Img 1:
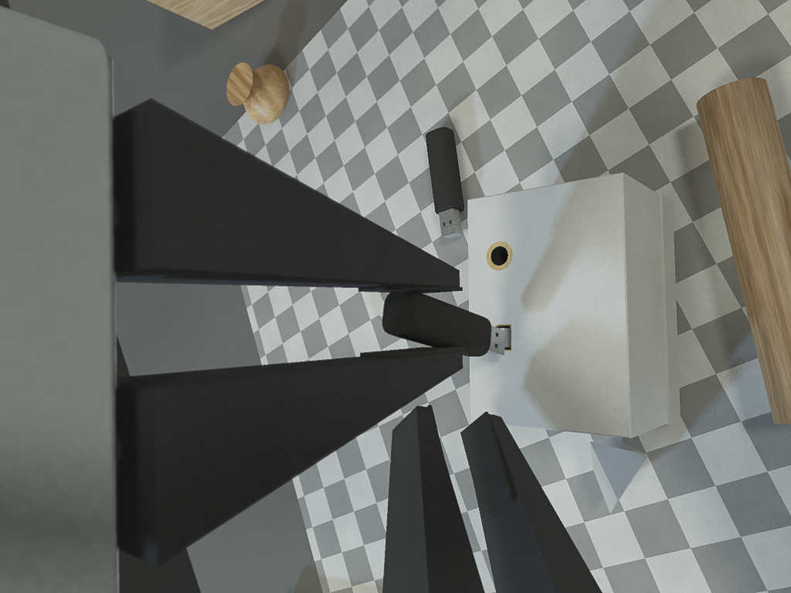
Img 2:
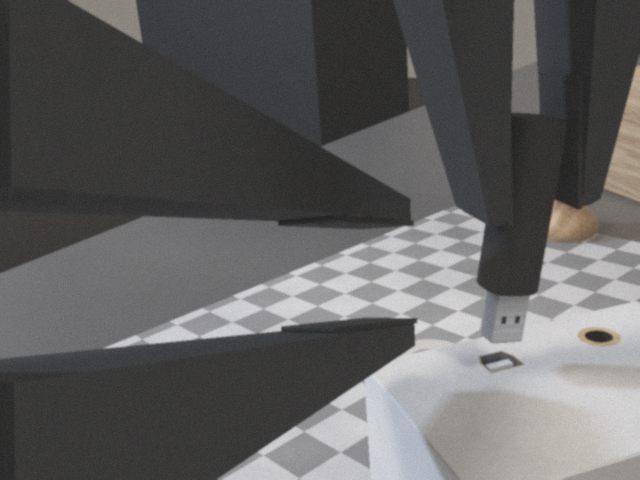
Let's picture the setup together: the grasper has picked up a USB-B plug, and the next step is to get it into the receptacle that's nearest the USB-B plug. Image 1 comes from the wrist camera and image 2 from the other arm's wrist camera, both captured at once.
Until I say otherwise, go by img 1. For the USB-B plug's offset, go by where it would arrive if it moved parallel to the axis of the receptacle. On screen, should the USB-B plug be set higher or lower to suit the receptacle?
higher

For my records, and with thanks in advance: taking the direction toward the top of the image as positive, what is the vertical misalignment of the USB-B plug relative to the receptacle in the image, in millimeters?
-1.8 mm

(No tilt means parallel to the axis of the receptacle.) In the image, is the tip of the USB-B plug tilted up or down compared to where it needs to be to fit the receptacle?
down

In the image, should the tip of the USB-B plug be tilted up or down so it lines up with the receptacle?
up

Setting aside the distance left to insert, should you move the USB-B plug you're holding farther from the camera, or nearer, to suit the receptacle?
Farther

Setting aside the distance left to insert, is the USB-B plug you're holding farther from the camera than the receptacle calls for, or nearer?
Nearer

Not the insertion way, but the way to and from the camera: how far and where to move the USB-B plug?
2.6 mm farther from the camera
